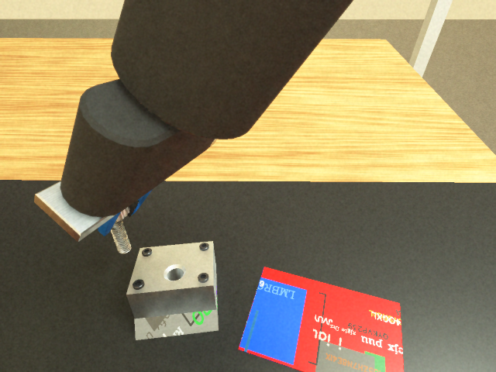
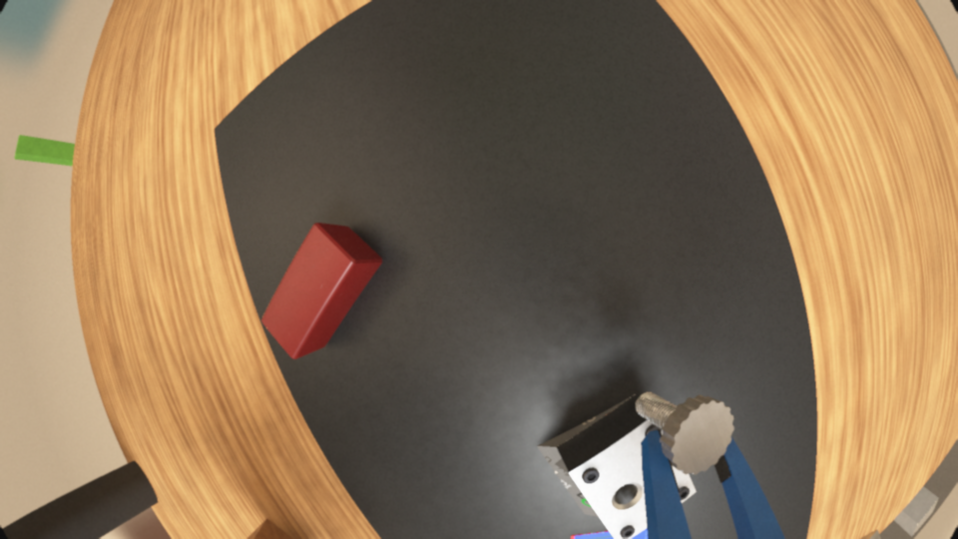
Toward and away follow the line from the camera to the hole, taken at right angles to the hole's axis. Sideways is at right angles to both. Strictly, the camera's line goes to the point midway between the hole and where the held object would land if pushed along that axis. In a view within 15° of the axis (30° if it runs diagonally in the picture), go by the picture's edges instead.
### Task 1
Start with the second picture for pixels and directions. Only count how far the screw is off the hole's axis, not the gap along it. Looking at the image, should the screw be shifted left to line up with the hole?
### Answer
Yes

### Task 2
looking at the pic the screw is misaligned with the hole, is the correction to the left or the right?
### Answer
to the left

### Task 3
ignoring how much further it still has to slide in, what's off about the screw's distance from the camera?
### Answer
it's too close

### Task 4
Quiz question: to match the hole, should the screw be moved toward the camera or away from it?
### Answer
Away from it
